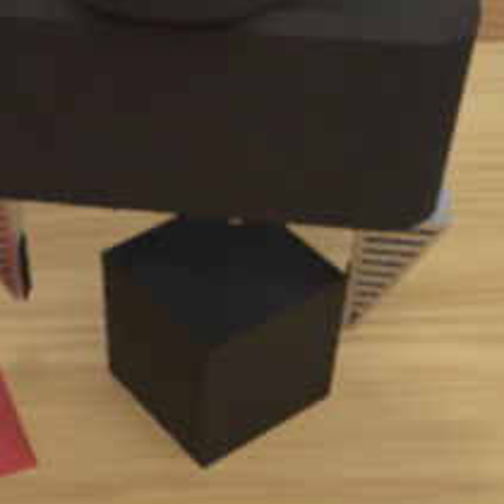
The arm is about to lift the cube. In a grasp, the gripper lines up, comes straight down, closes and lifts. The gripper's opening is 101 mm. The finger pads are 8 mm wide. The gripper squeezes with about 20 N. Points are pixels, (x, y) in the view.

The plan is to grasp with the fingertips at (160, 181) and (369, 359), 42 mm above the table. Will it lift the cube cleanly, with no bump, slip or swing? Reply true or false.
true
